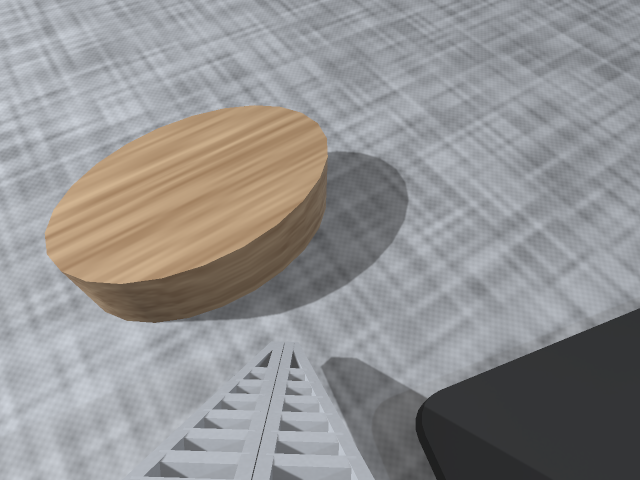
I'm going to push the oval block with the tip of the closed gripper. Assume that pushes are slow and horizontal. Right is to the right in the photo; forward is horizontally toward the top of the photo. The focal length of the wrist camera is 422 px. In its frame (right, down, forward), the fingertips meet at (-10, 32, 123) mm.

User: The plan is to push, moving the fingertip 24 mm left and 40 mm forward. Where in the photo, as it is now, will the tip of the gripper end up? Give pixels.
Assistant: (220, 232)

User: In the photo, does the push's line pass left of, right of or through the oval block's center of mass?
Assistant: Through it

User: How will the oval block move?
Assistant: It slides along with almost no turn.

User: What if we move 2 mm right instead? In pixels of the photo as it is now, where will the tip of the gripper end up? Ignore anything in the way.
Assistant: (290, 348)

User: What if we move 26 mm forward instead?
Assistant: (288, 269)
